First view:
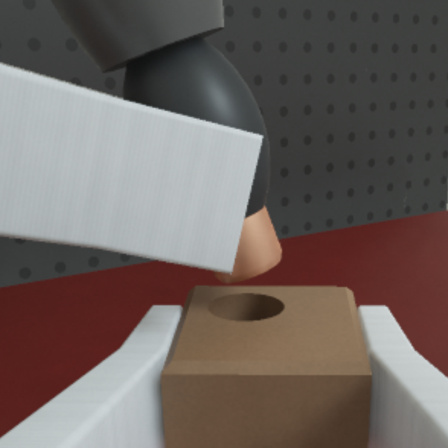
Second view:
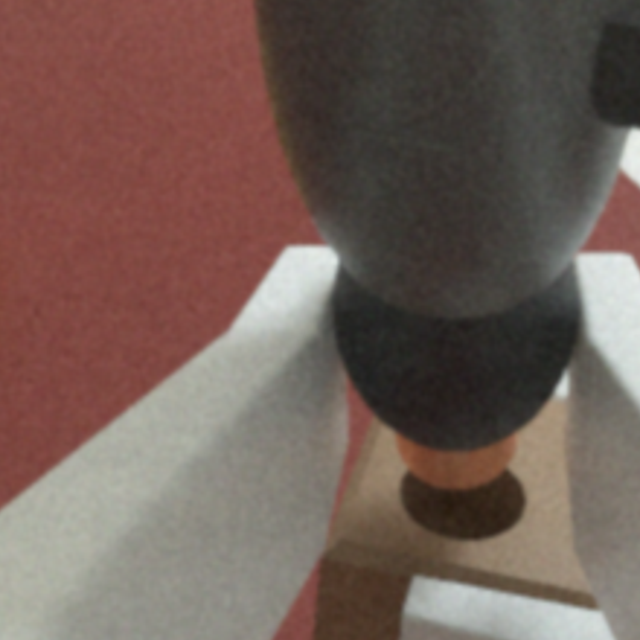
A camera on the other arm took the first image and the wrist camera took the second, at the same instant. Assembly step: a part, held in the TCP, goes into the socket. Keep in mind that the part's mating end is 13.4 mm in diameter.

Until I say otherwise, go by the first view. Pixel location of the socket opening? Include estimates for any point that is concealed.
(246, 306)
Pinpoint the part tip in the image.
(251, 269)
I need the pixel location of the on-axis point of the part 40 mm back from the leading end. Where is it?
(165, 54)
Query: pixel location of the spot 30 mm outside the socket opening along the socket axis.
(243, 144)
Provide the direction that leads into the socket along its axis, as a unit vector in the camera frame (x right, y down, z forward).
[-0.02, 0.92, 0.39]
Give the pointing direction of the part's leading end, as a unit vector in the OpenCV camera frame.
[0.33, 0.88, 0.33]
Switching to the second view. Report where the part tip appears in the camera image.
(457, 441)
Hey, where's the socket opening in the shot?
(463, 494)
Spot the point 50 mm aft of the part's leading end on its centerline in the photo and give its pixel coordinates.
(455, 144)
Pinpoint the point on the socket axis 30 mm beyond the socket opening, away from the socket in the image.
(500, 277)
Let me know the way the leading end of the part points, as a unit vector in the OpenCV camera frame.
[-0.05, 0.57, 0.82]
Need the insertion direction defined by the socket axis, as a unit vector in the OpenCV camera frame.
[-0.16, 0.80, 0.57]
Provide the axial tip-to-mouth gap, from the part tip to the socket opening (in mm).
7 mm
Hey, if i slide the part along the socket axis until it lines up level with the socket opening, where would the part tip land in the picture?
(450, 486)
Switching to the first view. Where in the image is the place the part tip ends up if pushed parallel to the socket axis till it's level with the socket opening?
(251, 303)
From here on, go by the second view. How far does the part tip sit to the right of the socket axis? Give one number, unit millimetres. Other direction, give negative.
-2
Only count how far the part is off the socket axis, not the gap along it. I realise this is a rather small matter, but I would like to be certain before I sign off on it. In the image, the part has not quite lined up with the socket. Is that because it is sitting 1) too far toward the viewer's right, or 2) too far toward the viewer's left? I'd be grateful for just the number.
2
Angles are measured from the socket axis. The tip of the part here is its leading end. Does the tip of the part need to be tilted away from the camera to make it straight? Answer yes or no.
no
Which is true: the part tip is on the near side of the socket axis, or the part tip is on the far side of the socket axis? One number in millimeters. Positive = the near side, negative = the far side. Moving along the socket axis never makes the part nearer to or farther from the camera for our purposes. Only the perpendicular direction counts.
-1
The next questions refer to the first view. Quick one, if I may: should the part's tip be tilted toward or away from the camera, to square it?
Away
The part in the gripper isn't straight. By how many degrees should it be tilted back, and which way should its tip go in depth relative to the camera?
4°, tip away from the camera
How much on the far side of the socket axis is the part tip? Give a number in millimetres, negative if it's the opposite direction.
2
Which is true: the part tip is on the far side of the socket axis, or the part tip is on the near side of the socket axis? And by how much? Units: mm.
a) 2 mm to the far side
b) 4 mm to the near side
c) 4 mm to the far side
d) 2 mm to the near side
a
